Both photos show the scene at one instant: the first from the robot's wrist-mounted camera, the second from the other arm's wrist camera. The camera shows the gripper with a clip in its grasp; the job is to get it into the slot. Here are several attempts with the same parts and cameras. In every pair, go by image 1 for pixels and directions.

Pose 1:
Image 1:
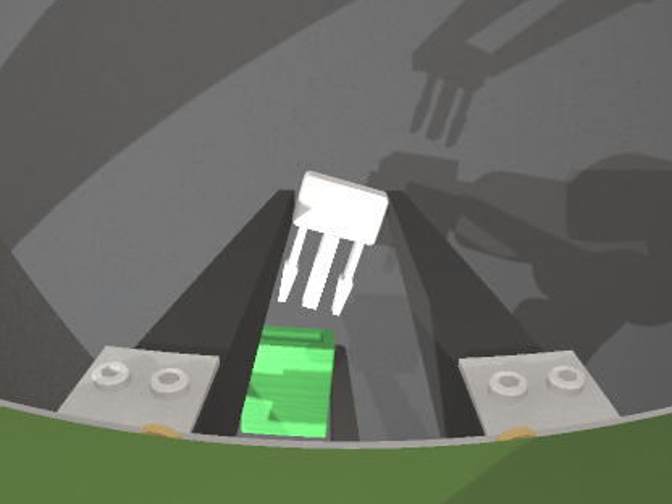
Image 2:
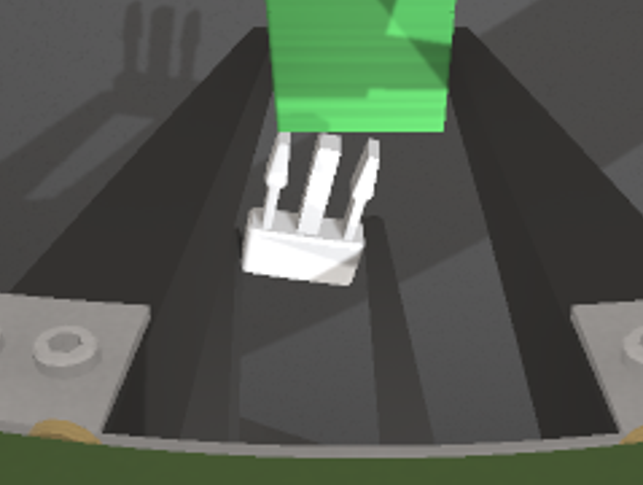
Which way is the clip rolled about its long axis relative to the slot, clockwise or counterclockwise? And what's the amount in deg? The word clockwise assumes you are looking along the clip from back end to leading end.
Counterclockwise, 0.3°

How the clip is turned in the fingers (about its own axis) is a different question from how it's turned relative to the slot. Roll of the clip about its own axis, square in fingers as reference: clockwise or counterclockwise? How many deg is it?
Counterclockwise, 3.4°

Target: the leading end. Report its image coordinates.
[309, 304]

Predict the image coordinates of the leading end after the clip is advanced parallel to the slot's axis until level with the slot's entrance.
[307, 334]

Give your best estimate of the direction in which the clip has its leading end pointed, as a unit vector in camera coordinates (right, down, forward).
[-0.30, 0.92, 0.24]

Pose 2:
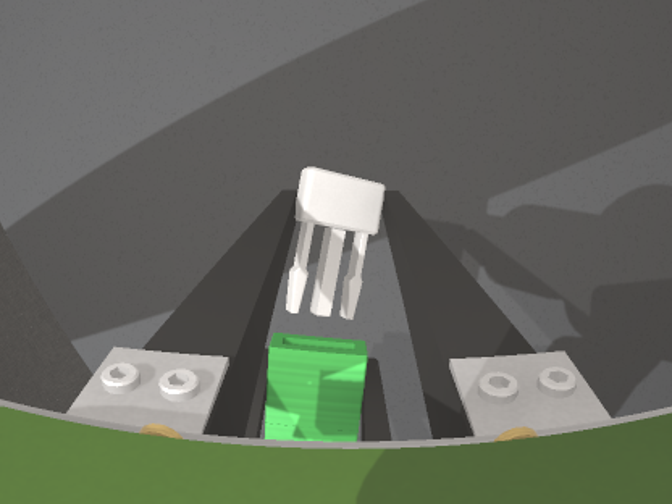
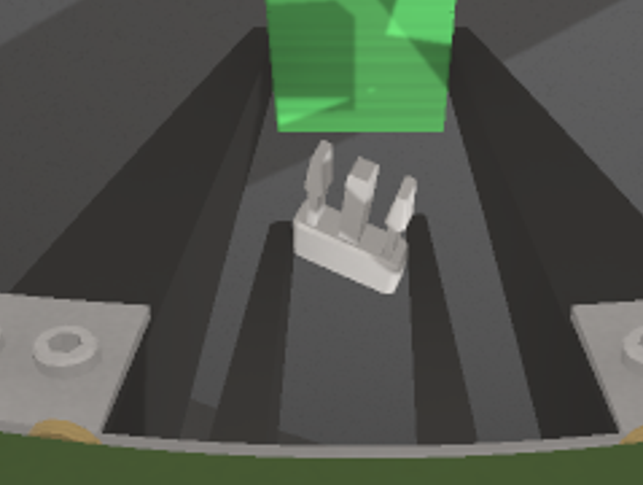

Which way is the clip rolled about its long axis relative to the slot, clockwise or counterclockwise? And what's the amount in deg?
Counterclockwise, 23.5°

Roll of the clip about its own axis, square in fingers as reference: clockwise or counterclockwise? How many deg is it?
Counterclockwise, 25.2°

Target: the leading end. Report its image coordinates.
[319, 314]

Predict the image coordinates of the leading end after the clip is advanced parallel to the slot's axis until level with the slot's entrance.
[316, 350]

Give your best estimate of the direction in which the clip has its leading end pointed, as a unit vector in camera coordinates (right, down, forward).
[-0.18, 0.98, -0.11]
